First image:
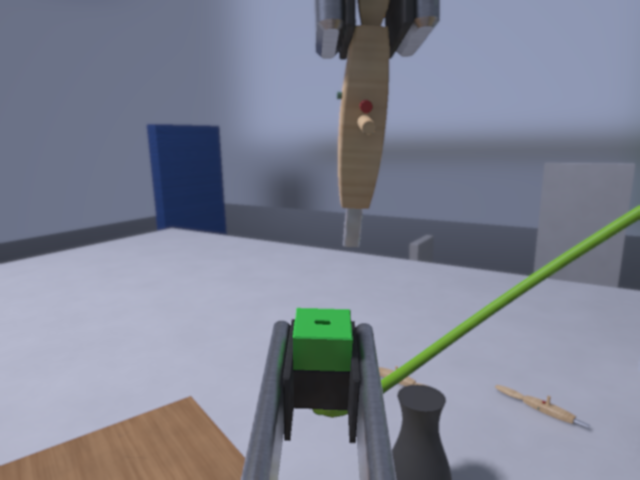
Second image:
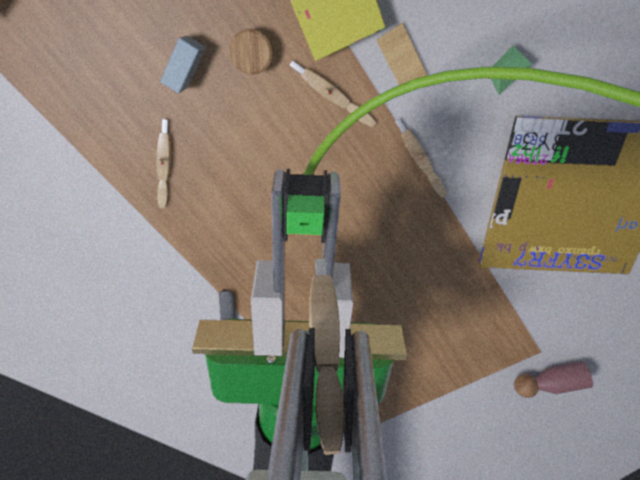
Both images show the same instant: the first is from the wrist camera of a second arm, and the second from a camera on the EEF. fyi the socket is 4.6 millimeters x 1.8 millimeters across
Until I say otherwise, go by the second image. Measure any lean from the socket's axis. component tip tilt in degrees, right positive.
-2
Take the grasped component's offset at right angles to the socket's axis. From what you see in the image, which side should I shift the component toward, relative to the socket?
The left
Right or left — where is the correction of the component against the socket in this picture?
Left
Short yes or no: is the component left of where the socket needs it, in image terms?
No
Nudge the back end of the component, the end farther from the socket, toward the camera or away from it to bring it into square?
Away from it
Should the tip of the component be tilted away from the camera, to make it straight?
No
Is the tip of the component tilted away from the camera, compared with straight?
Yes
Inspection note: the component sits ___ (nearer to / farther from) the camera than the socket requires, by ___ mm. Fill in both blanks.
Nearer to, 2.2 mm
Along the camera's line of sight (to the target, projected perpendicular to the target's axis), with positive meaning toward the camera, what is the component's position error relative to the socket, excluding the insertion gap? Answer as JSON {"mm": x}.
{"mm": 2.2}
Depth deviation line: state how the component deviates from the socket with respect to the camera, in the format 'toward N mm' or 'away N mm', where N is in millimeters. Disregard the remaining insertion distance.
toward 2.2 mm
